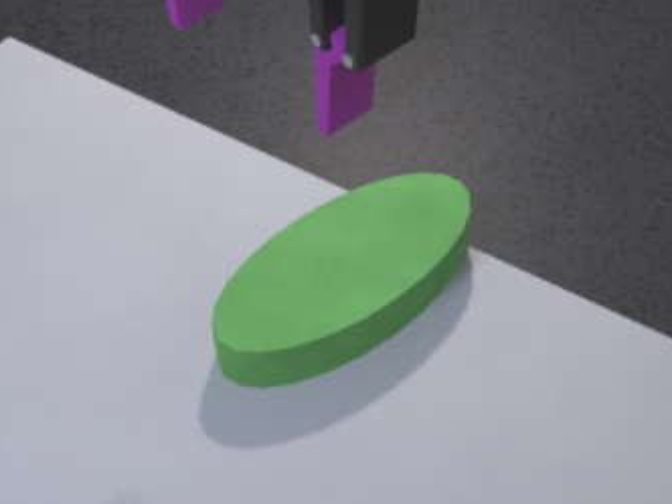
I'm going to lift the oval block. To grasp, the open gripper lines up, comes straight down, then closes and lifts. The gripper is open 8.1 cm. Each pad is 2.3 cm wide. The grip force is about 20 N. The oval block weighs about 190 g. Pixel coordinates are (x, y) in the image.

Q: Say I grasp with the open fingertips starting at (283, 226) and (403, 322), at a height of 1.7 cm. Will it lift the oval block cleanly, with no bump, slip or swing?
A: Yes
